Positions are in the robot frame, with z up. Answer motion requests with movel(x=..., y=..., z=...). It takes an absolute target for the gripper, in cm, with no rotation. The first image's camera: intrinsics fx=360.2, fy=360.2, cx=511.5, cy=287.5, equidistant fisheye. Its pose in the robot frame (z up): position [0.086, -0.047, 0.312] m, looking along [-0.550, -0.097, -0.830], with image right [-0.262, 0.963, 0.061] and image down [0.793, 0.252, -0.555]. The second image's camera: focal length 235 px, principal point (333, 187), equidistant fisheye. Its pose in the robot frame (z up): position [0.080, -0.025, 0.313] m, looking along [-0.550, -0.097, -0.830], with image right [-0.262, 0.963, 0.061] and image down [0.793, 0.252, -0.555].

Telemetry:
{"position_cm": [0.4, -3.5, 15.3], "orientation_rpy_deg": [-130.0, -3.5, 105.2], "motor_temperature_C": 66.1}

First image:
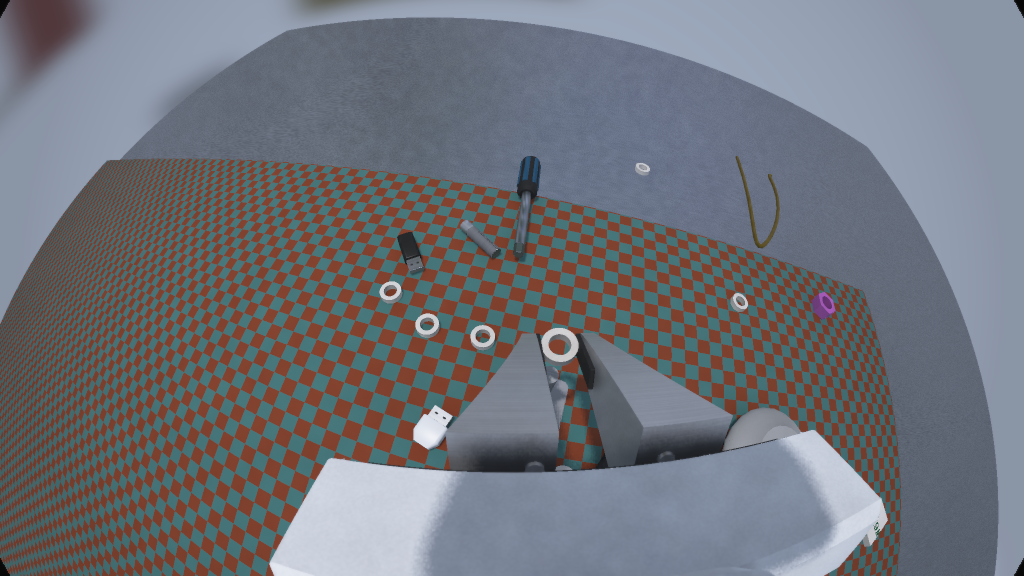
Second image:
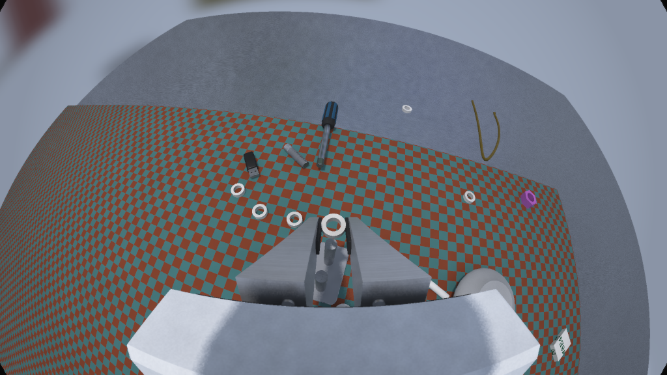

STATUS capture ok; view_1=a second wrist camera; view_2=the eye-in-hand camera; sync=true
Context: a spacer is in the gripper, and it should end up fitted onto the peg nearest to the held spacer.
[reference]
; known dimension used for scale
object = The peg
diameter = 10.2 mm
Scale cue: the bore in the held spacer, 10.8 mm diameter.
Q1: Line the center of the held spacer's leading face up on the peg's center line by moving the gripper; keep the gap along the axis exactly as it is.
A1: movel(x=0.7, y=-3.4, z=15.3)
